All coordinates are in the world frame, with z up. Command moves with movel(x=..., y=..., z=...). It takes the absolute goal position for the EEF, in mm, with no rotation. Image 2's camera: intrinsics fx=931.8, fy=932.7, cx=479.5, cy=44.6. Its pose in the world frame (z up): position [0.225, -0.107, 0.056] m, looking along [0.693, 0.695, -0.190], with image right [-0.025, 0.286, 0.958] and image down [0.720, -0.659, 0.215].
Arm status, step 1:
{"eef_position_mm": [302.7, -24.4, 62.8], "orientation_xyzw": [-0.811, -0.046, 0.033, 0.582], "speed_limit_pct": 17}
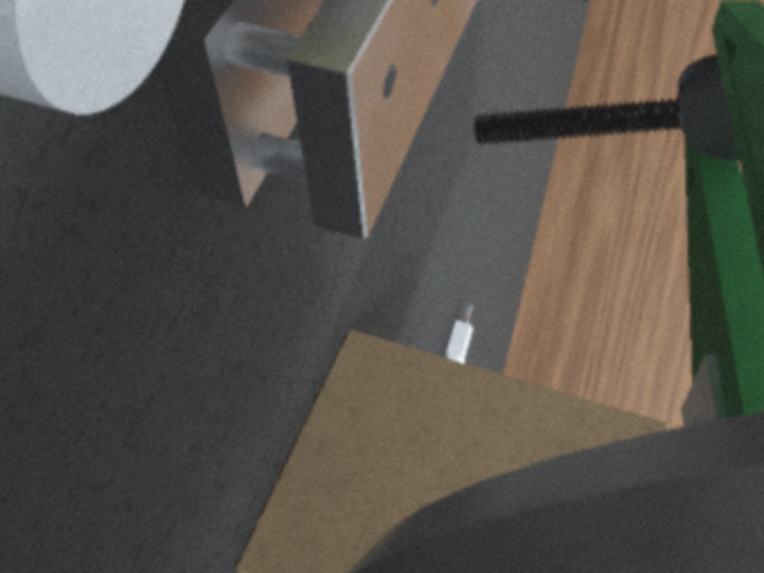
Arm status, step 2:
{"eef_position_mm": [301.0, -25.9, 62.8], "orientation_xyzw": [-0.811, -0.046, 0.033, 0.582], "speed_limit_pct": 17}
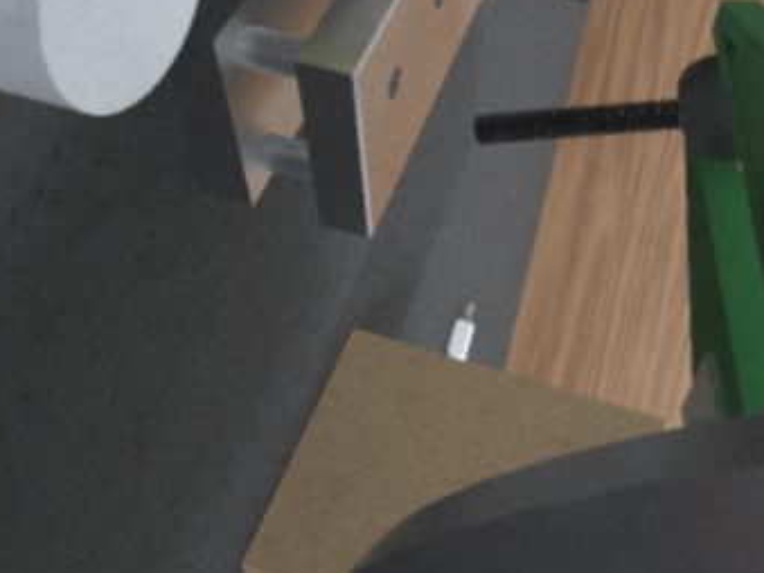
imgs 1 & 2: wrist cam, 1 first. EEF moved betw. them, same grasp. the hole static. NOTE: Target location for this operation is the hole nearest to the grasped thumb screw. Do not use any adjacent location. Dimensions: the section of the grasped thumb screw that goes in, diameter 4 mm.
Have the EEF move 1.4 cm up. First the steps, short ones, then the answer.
Now at [301.0, -25.9, 62.8]
Move by [0.0, 0.0, 14.0]
x: 301.0 + 0.0 = 301.0
y: -25.9 + 0.0 = -25.9
z: 62.8 + 14.0 = 76.8
Answer: movel(x=301.0, y=-25.9, z=76.8)
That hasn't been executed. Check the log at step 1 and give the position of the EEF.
[302.7, -24.4, 62.8]
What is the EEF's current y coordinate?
-25.9
